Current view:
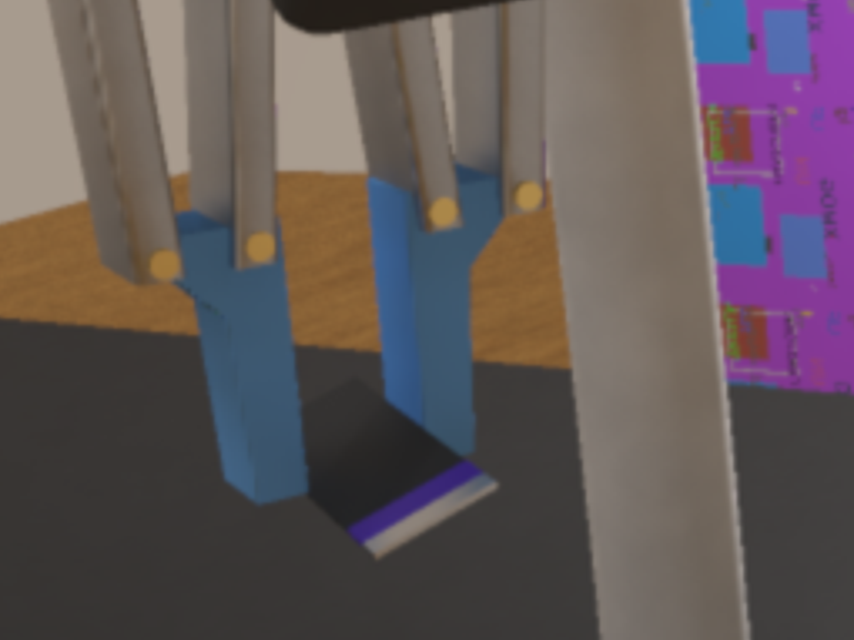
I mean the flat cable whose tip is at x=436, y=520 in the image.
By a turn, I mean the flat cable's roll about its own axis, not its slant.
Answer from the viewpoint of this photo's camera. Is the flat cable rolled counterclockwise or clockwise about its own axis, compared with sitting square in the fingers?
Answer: Counterclockwise

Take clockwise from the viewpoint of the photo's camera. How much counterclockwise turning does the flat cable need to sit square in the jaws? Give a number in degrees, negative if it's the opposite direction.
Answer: -18

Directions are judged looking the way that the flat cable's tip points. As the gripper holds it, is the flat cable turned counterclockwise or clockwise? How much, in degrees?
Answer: 18° clockwise
